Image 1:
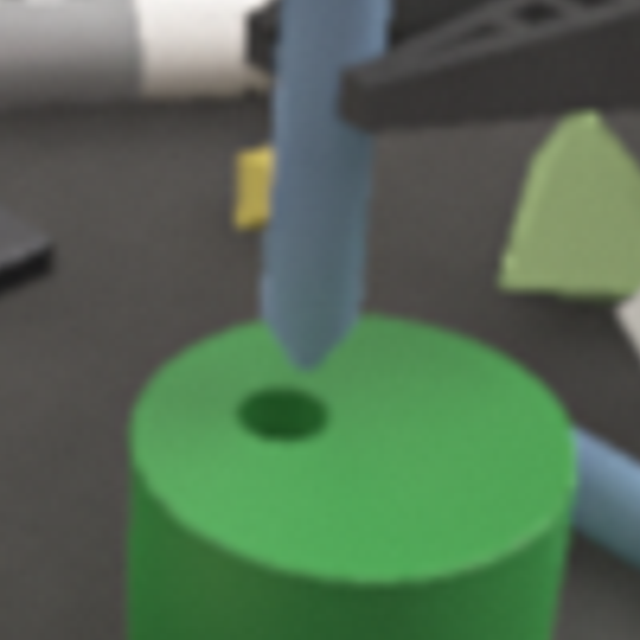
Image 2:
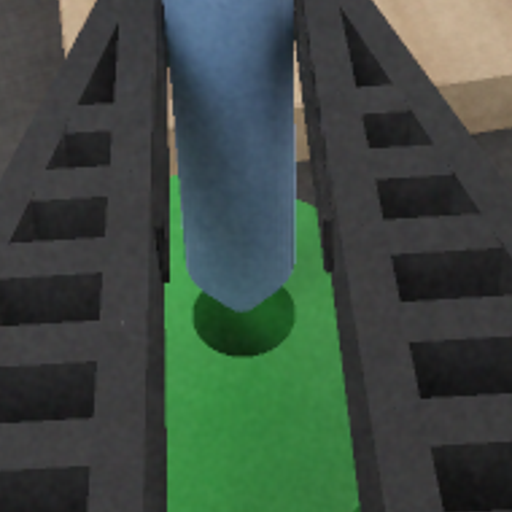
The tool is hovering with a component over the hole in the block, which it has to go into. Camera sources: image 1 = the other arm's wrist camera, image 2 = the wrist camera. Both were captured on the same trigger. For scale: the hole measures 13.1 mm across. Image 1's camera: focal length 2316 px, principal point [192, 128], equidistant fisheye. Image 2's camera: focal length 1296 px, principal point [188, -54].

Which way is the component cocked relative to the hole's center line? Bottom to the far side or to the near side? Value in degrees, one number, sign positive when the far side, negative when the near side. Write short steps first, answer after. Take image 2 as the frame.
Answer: Bottom at [241, 298]
30 mm back along its center line: [233, 121]
If it were straight, that would be at [228, 116]
The difference has a component of 5.8 px to the near side
At about 6.49 px/mm, that's 5.8 / 6.49 = 0.9 mm
Its back end leans asin(0.9 / 30) = 2° that way, so its bottom points to the far side
Answer: 2
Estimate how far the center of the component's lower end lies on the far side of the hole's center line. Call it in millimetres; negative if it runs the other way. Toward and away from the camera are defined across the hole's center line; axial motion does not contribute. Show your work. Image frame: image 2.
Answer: Image 2: bottom at [241, 298], hole at [243, 313]
Image 1: bottom at [305, 362], hole at [283, 414]
Let g be the gap along the axis, d the offset away from image 2's camera, and s the offset to the right in image 2
s ≈ -0.1 mm
In image 2 it looks 1.8 mm out along the axis: 0.62 g + 0.78 d = 1.8
In image 1 it looks 7.1 mm out along the axis: 0.81 g - 0.39 d + 0.43 s = 7.1
Solving: g = 7.2 mm, d = -3.4 mm
Answer: -3.4
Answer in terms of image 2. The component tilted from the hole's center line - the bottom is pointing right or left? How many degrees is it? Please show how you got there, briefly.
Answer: Bottom at [241, 298]
30 mm back along its center line: [233, 121]
If it were straight, that would be at [228, 116]
The difference has a component of 5.1 px right
At about 9.37 px/mm, that's 5.1 / 9.37 = 0.5 mm
Its back end leans asin(0.5 / 30) = 1° that way, so its bottom points left
Answer: 1 deg left
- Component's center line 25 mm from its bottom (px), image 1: [319, 198]
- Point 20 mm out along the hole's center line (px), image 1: [291, 290]
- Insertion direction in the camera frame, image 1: [-0.03, 0.88, 0.48]
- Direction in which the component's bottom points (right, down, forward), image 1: [-0.05, 0.89, 0.45]
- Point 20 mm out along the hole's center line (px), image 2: [235, 203]
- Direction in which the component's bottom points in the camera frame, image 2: [0.05, 0.79, 0.61]
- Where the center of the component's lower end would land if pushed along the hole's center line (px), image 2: [244, 336]
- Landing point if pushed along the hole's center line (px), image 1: [302, 406]
